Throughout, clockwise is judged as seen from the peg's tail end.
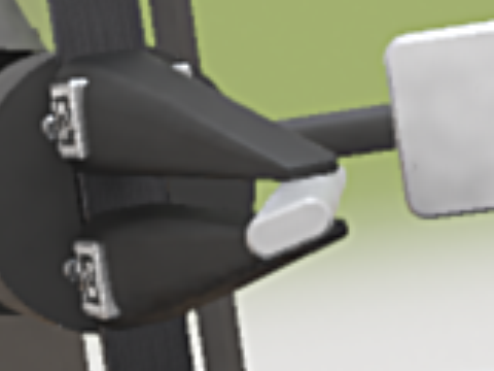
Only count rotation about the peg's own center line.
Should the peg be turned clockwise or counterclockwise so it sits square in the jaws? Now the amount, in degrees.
Counterclockwise, 14°
